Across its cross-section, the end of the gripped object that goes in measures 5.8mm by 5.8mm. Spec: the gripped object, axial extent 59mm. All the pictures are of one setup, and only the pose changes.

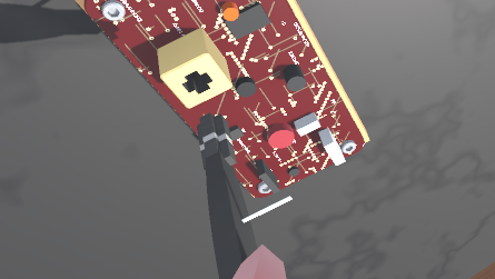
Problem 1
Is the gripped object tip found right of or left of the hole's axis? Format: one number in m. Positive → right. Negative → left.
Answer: 0.0014
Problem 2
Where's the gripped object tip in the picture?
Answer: [211, 122]

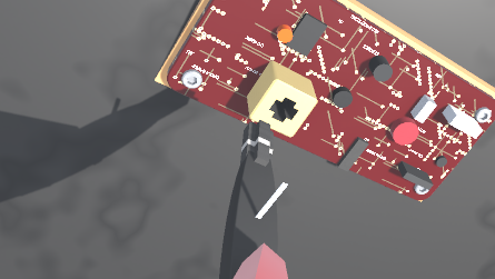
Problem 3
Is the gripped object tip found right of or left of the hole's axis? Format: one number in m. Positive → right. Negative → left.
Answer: -0.0065
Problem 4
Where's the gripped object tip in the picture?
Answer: [258, 129]

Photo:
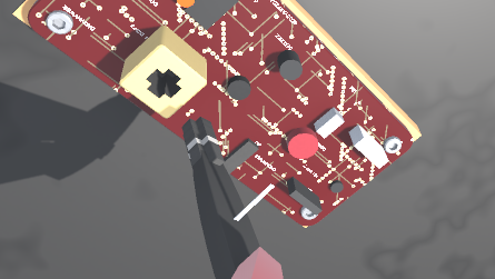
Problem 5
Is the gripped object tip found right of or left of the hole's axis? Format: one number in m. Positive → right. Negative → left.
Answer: 0.0069
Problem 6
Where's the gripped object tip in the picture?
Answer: [196, 126]

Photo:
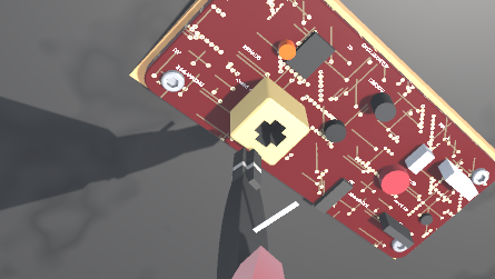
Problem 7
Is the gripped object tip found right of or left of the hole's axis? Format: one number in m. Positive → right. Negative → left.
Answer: -0.0055
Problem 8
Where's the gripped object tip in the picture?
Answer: [247, 157]

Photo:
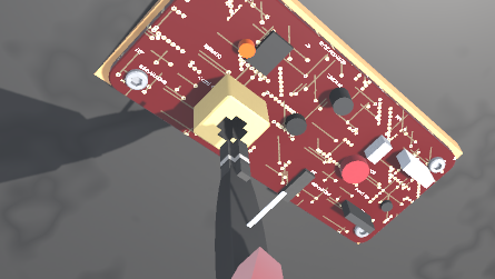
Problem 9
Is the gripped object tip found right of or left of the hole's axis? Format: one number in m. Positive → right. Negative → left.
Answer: 0.0000
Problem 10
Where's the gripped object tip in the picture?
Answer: [233, 148]

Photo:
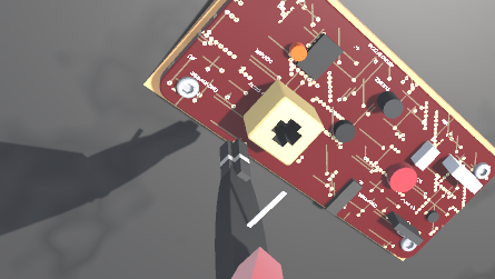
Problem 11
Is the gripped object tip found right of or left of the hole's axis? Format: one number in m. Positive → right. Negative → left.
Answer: -0.0121
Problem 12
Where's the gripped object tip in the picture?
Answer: [233, 148]

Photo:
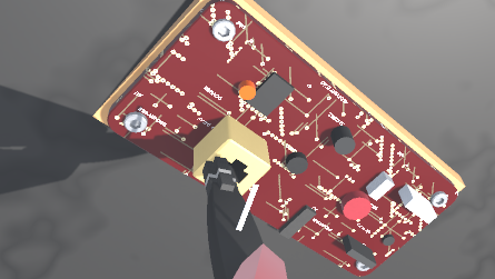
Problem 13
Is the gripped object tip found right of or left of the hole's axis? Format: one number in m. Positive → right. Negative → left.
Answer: -0.0034
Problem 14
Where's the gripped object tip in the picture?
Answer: [216, 167]

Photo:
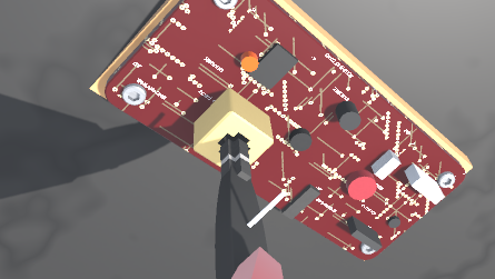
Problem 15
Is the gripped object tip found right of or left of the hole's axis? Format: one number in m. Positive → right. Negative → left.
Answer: -0.0001
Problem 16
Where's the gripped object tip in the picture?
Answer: [234, 148]
